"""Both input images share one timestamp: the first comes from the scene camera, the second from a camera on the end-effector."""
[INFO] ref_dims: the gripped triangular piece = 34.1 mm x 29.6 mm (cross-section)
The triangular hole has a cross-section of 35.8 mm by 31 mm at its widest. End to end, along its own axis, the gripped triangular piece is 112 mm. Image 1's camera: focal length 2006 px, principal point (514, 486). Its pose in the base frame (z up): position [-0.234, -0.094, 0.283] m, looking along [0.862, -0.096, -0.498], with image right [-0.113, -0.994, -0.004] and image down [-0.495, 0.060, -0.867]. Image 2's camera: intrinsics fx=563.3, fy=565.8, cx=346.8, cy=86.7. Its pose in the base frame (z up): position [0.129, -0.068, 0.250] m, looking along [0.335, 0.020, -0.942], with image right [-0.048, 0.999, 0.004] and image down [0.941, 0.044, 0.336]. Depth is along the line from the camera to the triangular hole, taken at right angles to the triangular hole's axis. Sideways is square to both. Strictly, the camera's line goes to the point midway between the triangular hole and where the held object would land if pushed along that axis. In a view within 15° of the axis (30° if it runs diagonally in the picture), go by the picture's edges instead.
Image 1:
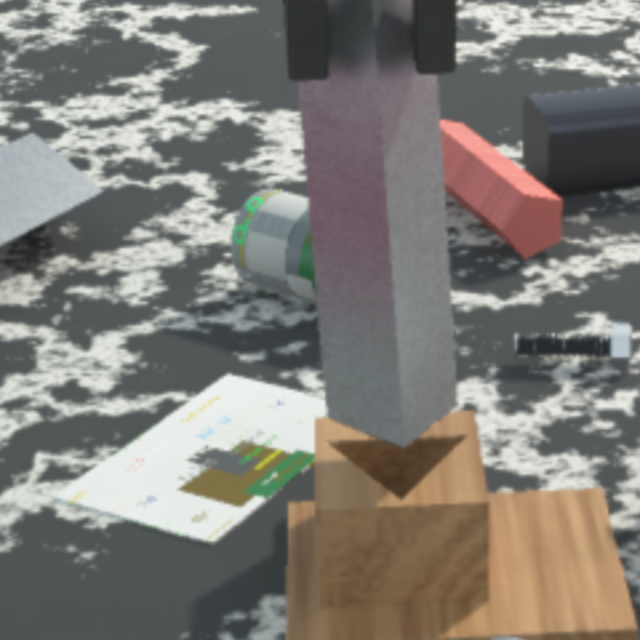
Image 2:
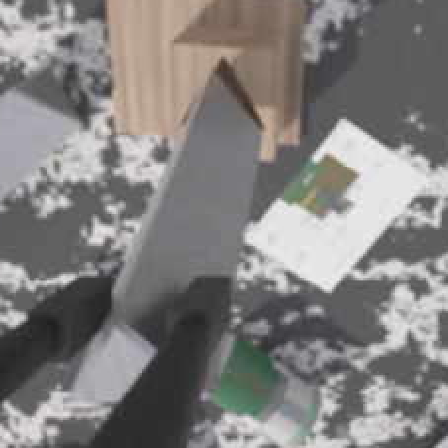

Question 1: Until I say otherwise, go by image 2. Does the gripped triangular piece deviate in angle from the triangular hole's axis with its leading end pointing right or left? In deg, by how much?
Left, 6 degrees

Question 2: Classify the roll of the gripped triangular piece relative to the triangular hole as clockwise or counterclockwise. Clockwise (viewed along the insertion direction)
Counterclockwise

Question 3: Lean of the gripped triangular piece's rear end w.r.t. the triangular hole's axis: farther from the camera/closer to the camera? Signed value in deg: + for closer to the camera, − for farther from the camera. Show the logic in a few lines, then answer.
If it were straight, the gripped triangular piece would be seen about 25° from end-on
It's seen about 34° from end-on
Its rear end leans 34 - 25 = 9° farther from the camera, so its leading end points closer to the camera
Final answer: -9

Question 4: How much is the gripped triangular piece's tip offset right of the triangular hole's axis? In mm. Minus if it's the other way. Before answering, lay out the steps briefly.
Leading end at (218, 112), triangular hole at (223, 103)
Gap along the axis ≈ 8.9 mm
Pushed straight in, it lands at (223, 103)
Its miss has a component of 0.0 px right
Scale that way ≈ 2.47 px/mm
Offset = 0.0 / 2.47 = 0.0 mm
Final answer: 0.0
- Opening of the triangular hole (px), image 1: (398, 458)
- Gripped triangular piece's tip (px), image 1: (397, 427)
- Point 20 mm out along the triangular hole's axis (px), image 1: (395, 388)
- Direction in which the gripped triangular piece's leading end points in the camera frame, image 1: [0.05, 0.94, 0.35]
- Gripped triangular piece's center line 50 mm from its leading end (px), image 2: (191, 195)
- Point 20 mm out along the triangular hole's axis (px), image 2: (212, 123)
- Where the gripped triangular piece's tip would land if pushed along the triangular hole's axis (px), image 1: (398, 458)
